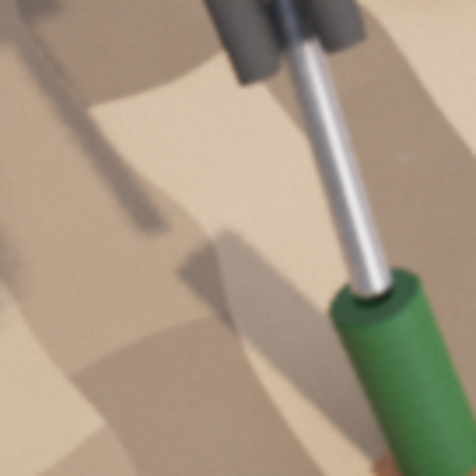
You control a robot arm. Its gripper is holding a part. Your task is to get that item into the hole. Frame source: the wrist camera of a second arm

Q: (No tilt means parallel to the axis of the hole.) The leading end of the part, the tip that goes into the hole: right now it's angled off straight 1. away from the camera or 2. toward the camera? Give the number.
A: 2

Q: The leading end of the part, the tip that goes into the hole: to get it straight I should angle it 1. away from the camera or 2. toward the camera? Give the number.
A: 1
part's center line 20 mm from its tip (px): (327, 136)
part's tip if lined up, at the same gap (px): (361, 267)
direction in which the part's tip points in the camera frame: [0.30, 0.95, 0.08]
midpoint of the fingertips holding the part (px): (300, 45)
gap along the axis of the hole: 4.7 mm
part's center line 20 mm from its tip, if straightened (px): (316, 157)
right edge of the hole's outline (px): (393, 287)

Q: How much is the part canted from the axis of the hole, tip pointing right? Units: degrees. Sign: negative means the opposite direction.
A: -6

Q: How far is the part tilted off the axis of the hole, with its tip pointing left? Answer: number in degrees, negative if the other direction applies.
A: 6
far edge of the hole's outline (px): (368, 284)
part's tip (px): (372, 290)
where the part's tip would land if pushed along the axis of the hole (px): (385, 319)

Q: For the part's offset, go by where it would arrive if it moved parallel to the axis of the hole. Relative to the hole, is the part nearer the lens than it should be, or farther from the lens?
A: Nearer

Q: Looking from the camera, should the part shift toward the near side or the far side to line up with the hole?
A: Far side
